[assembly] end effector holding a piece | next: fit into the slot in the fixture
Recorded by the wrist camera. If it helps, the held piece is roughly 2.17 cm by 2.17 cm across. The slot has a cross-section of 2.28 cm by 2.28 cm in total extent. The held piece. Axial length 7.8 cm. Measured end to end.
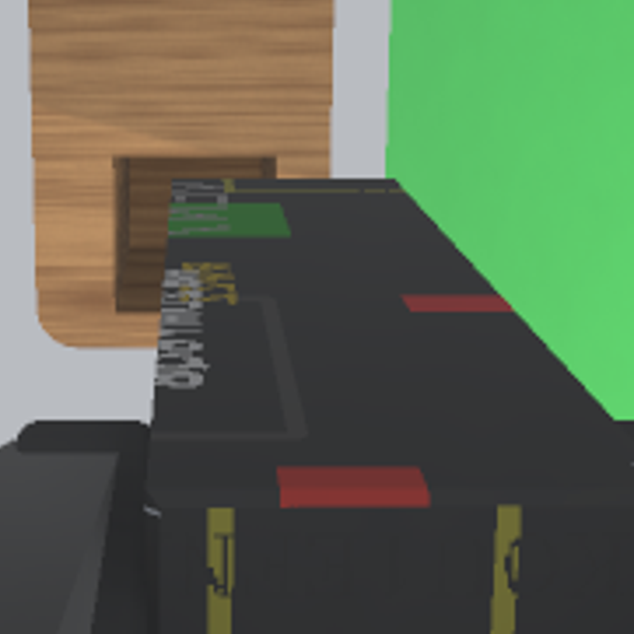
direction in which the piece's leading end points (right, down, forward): [0.00, -0.22, 0.98]

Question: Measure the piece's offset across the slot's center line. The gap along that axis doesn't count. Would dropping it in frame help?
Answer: Yes

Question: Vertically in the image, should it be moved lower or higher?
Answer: Lower
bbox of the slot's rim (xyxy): [112, 155, 276, 314]
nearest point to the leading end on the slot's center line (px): (194, 347)

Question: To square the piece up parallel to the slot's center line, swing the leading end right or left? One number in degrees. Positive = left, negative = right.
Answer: 0

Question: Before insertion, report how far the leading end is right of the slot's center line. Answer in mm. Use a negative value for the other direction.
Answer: +8.7
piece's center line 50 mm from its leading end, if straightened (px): (331, 478)
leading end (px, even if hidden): (281, 285)
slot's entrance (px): (194, 235)
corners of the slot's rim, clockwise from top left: (112, 155), (276, 155), (274, 314), (114, 314)
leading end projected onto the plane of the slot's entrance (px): (257, 191)

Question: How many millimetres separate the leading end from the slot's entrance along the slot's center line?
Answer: Hard to tell from nearly end-on: probably 46 to 66 mm. A side view would settle it.

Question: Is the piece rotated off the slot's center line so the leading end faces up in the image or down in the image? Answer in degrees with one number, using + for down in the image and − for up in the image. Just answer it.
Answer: 0
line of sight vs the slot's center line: 12°
